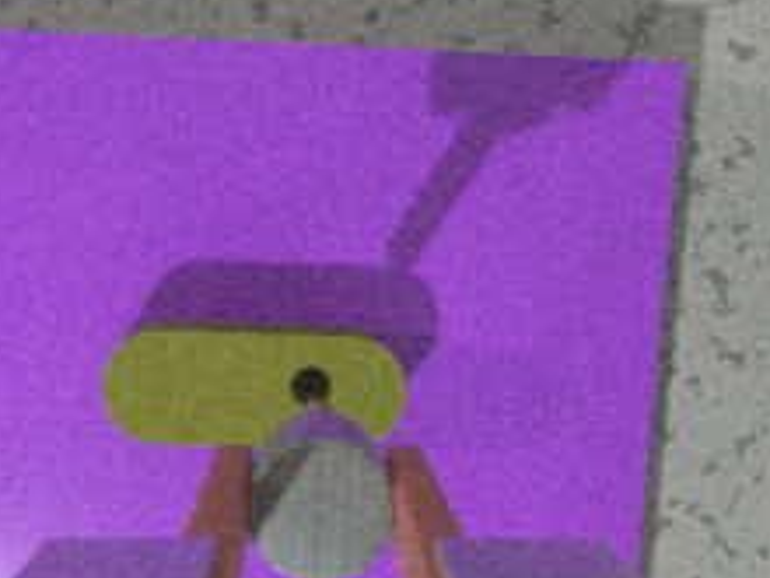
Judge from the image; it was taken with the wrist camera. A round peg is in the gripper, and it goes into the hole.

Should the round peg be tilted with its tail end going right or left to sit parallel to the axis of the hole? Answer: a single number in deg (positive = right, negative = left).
2.8
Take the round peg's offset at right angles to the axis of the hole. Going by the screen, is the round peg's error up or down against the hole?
The error is down on the screen.
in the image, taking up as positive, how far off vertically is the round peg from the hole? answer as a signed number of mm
-2.1 mm
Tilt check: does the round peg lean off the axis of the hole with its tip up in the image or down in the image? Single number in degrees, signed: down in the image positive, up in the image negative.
0.7
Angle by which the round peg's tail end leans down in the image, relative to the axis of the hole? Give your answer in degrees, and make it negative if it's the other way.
-0.7
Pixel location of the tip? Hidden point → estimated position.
(316, 419)
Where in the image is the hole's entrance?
(311, 387)
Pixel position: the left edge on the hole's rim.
(290, 387)
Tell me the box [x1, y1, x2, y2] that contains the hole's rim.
[290, 366, 331, 407]
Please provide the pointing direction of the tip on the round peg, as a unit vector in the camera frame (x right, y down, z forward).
[0.00, -0.16, 0.99]
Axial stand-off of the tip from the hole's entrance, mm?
Hard to tell when looking along the axis: roughly 17 to 38 mm. A side view would help.
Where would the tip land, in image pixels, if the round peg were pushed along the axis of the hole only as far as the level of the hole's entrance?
(310, 397)
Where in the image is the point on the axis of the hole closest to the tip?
(317, 407)
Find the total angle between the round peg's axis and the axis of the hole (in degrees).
2.9°
